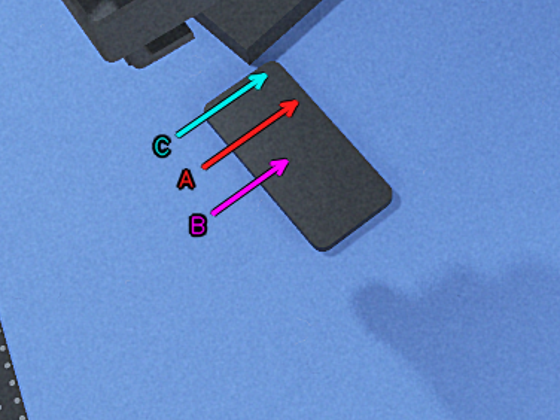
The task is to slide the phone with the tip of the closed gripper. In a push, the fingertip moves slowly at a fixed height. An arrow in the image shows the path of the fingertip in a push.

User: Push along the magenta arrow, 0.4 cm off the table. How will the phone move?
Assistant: It slides along with almost no turn.
